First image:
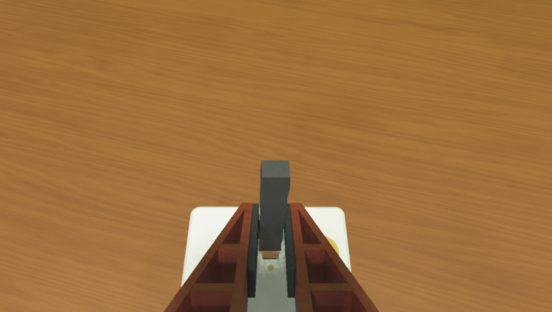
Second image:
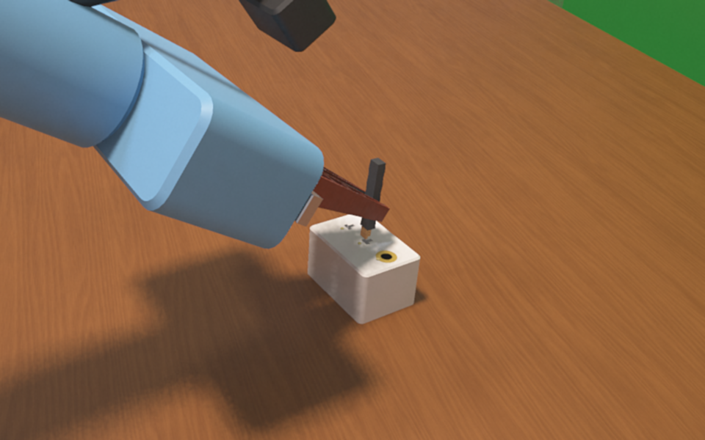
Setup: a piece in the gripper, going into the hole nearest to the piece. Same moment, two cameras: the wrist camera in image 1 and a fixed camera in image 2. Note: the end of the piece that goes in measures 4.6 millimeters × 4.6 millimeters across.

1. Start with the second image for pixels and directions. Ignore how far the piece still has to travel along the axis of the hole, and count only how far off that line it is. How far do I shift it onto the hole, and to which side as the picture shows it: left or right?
1 mm to the right
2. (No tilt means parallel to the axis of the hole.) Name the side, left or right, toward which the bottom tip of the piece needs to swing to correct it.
right
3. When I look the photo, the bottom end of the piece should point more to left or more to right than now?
right
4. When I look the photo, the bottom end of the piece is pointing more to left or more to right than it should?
left
